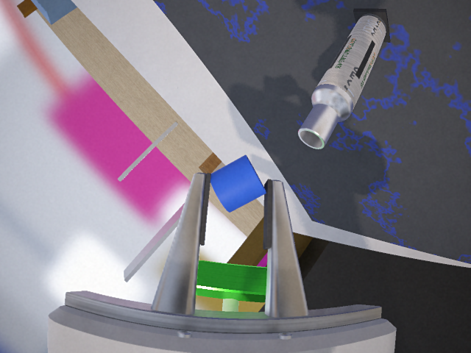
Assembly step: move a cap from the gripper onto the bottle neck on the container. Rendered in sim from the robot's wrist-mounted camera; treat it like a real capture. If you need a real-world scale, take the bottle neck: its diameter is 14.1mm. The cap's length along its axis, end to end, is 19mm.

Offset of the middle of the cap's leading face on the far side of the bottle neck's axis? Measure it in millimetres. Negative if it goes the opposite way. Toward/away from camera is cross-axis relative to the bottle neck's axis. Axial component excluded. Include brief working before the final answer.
Leading end at [256, 173], bottle neck at [311, 139]
Gap along the axis ≈ 26.2 mm
Pushed straight on, it lands at [285, 131]
Its miss has a component of 7.0 px further from the camera
Scale that way ≈ 1.03 px/mm
Offset = 7.0 / 1.03 = 6.8 mm
So: 6.8

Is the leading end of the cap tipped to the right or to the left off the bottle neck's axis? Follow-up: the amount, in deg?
28° right

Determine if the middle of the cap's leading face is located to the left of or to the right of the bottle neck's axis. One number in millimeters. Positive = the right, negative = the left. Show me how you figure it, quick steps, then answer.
Leading end at [256, 173], bottle neck at [311, 139]
Gap along the axis ≈ 26.2 mm
Pushed straight on, it lands at [285, 131]
Its miss has a component of 26.0 px to the left
Scale that way ≈ 2.12 px/mm
Offset = 26.0 / 2.12 = 12.3 mm
So: -12.3

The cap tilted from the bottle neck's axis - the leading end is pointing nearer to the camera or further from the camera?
nearer
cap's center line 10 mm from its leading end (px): [237, 184]
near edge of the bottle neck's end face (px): [316, 132]
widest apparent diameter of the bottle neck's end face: 30 px
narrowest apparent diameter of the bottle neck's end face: 15 px
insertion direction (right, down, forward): [0.57, -0.79, 0.23]
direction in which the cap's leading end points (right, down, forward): [0.87, -0.48, -0.11]
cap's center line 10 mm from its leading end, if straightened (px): [244, 191]
